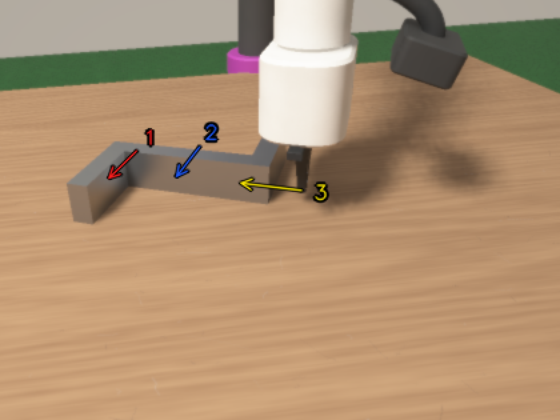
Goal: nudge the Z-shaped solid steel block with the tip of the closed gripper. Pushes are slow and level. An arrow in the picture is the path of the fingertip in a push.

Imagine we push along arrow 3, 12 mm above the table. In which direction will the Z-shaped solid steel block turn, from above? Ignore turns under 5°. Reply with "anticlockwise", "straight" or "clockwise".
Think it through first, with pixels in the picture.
The push goes from [301, 190] to [241, 183].
In the picture, it goes mostly left.
The center of mass is at [187, 171]. Projected to the push's height, it's at [188, 176].
The push's line passes through the center of mass.
Pushing left, through the center of mass, slides it with almost no turn.
Answer: straight
